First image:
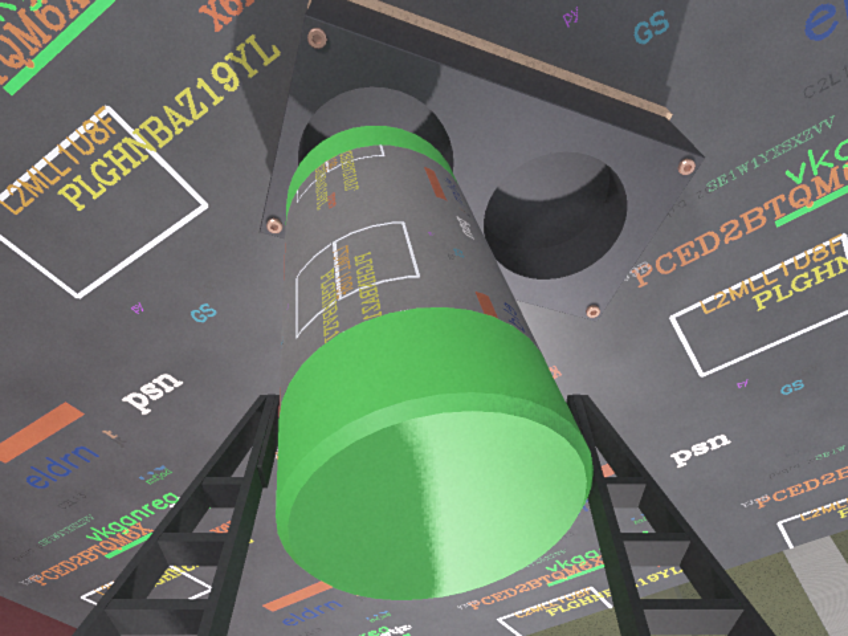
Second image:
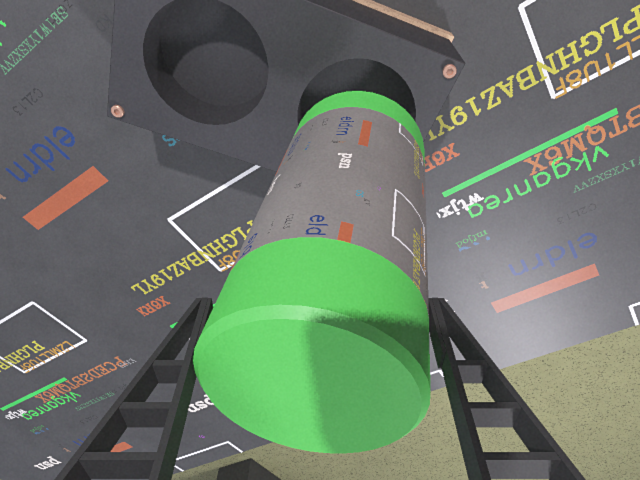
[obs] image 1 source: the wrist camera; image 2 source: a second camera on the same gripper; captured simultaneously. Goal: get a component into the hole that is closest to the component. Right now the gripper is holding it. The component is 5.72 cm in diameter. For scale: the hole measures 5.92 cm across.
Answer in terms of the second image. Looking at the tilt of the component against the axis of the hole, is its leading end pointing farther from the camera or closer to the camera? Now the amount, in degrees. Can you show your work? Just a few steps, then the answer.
If it were straight, the component would be seen about 27° from end-on
It's seen about 28° from end-on
Its rear end leans 28 - 27 = 1° farther from the camera, so its leading end points closer to the camera
So: 1° closer
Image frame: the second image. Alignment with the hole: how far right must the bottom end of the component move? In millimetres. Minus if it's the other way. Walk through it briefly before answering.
Leading end at (357, 153), hole at (356, 119)
Gap along the axis ≈ 35.1 mm
Pushed straight in, it lands at (356, 121)
Its miss has a component of 0.2 px right
Scale that way ≈ 2.0 px/mm
Offset = 0.2 / 2.0 = 0.1 mm
So: -0.1
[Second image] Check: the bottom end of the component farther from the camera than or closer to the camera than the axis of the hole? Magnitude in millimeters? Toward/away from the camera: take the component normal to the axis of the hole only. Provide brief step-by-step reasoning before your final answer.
The second image: leading end at (357, 153), hole at (356, 119)
The first image: leading end at (374, 207), hole at (376, 166)
Let g be the gap along the axis, d the offset away from the second image's camera, and s the offset to the right in the second image
s ≈ 0.1 mm
In the second image it looks 14.4 mm out along the axis: 0.39 g + 0.92 d = 14.4
In the first image it looks 13.6 mm out along the axis: 0.41 g - 0.9 d + 0.16 s = 13.6
Solving: g = 35.0 mm, d = 0.8 mm
So: 0.8 mm farther
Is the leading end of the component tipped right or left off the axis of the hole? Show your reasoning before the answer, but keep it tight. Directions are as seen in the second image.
Leading end at (357, 153)
50 mm back along its center line: (344, 218)
If it were straight, that would be at (360, 217)
The difference has a component of 16.9 px left
At about 2.81 px/mm, that's 16.9 / 2.81 = 6.0 mm
Its rear end leans asin(6.0 / 50) = 7° that way, so its leading end points right
So: Right
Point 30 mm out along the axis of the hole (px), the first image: (374, 203)
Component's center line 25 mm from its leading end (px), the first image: (382, 245)
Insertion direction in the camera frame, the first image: [-0.04, -0.62, 0.78]
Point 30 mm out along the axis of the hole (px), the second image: (357, 145)
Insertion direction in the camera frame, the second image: [0.04, -0.61, 0.79]
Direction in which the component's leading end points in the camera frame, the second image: [0.16, -0.62, 0.77]
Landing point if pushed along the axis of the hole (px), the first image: (375, 163)
